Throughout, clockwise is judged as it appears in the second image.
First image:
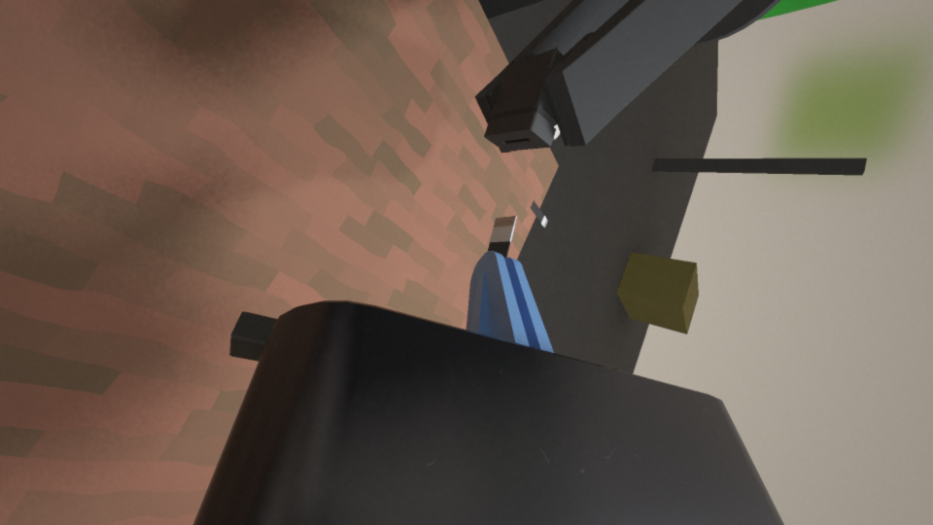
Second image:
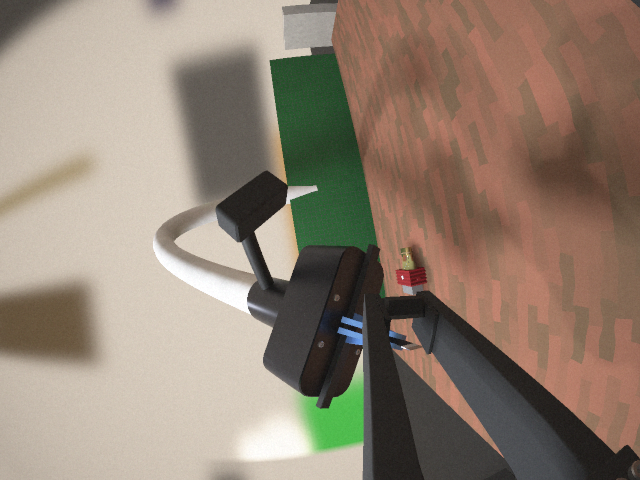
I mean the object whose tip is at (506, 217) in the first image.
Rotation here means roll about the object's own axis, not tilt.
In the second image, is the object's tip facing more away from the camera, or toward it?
toward
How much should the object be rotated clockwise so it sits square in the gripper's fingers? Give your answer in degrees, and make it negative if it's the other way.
24
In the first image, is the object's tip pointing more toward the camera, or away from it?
away
